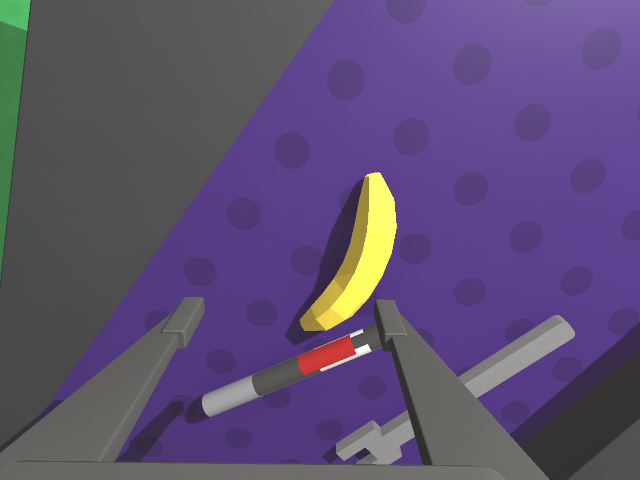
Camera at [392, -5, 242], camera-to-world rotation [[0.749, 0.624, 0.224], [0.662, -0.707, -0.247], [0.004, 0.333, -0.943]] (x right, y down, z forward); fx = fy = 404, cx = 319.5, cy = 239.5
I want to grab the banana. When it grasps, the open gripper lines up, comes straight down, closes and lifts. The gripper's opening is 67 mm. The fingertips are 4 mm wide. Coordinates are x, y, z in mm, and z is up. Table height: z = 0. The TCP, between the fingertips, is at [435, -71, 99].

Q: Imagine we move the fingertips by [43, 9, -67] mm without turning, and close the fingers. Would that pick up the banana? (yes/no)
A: no

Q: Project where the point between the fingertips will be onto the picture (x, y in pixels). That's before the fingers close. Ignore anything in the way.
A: [364, 282]

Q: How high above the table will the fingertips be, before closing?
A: 32 mm

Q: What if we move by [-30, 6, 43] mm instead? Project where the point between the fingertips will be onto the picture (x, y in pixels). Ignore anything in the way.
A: [208, 304]

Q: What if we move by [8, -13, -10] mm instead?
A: [285, 326]
